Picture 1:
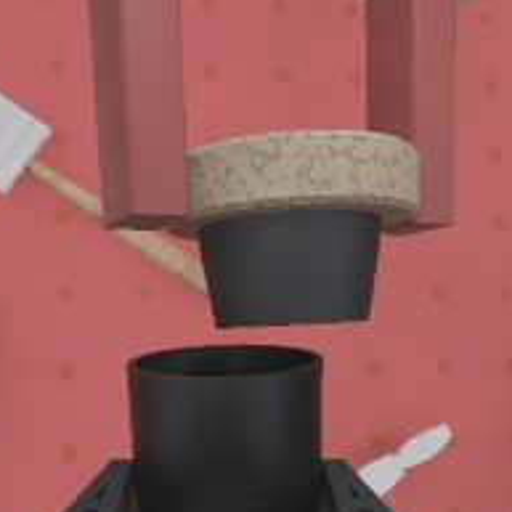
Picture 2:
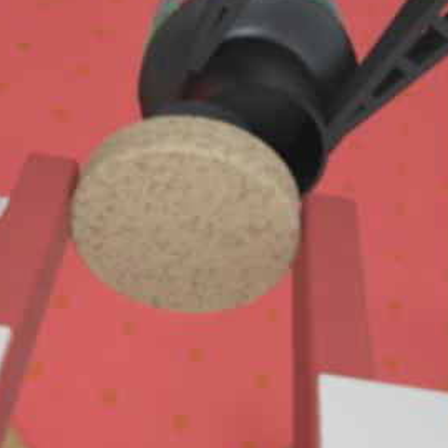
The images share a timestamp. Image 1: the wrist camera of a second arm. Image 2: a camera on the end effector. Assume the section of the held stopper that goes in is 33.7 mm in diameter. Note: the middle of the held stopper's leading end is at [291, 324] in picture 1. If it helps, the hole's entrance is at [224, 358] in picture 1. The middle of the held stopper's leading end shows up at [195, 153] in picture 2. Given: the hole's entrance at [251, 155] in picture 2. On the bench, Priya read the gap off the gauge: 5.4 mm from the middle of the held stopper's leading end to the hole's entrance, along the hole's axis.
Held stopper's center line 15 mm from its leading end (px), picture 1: [288, 244]
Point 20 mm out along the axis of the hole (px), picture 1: [221, 248]
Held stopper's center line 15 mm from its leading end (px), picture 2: [189, 195]
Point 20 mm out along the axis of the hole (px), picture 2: [254, 202]
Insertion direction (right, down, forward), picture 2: [0.05, -0.59, 0.81]
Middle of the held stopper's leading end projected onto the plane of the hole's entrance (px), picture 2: [196, 142]
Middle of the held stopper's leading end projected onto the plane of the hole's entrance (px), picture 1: [291, 352]

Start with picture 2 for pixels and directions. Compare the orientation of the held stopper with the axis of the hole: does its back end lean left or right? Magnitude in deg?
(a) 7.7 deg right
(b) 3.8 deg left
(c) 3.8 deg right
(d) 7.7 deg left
b

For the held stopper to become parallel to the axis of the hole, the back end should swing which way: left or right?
Right

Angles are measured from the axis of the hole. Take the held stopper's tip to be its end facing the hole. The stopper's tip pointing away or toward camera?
toward

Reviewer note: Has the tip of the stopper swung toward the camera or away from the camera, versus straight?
The tip has swung 6.8° toward the camera.

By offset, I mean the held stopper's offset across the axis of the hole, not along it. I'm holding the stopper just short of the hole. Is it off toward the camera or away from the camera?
It's off toward the camera.

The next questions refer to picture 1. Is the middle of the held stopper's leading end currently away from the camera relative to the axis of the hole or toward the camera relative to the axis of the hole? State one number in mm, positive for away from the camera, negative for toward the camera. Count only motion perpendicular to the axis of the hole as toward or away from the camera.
5.3
